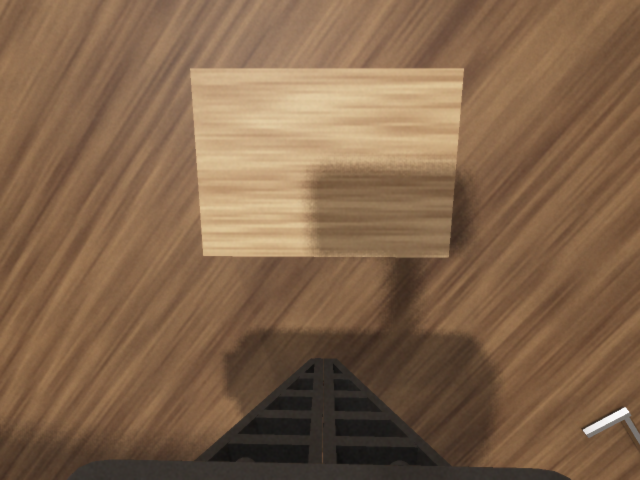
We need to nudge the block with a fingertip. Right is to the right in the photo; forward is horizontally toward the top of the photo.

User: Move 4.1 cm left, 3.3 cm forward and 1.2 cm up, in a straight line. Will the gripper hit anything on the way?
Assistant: No
